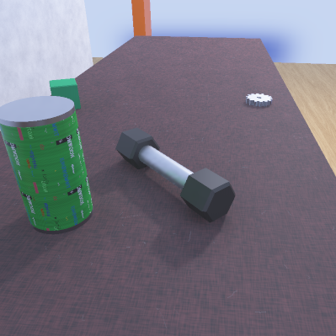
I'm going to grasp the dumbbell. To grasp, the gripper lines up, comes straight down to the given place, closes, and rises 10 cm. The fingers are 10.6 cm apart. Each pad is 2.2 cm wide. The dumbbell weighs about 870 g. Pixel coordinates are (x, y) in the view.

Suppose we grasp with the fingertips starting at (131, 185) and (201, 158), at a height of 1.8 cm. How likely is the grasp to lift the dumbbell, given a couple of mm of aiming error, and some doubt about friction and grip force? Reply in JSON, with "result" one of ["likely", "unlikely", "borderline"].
{"result": "likely"}
